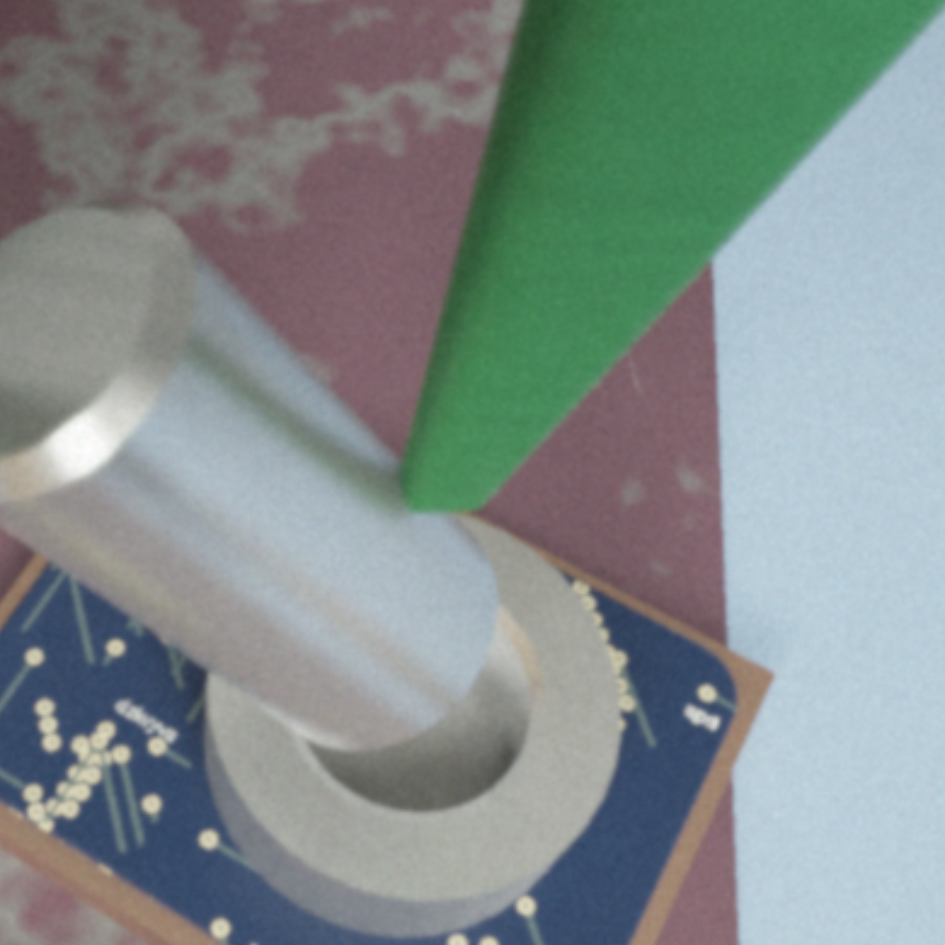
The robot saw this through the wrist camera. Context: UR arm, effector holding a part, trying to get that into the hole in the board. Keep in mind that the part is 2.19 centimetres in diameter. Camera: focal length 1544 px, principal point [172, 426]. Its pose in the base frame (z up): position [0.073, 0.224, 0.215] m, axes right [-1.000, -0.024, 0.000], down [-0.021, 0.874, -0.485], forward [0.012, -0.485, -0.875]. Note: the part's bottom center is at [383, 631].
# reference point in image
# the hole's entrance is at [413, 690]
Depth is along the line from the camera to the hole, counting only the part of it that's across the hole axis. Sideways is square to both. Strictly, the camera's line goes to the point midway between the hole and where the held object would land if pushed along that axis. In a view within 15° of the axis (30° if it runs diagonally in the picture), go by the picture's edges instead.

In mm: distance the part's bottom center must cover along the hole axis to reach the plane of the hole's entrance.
19.4 mm
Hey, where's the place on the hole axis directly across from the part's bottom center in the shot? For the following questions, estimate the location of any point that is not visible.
[444, 613]
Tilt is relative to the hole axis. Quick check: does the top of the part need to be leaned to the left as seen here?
No.
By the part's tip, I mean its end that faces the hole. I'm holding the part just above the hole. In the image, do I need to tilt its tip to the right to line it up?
No
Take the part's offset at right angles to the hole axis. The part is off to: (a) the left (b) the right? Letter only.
a
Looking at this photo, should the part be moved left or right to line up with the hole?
It should be moved right.
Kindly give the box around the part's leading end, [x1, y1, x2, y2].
[289, 534, 484, 735]
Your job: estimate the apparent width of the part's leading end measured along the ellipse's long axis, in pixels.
216 px
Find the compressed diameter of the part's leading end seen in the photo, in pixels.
179 px
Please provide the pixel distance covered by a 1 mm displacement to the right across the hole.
10.7
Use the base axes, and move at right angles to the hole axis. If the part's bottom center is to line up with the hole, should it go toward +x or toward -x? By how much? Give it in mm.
-x, 5.2 mm
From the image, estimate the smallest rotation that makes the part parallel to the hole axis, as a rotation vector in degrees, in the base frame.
[-4, -33, 0]
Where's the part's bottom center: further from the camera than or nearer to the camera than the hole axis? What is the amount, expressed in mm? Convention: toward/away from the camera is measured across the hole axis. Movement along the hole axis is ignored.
Nearer, 3.5 mm
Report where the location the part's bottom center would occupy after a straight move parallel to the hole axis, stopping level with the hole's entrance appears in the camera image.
[358, 706]
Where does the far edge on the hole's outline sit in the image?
[450, 588]
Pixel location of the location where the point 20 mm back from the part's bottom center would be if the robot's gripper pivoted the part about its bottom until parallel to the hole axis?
[416, 529]
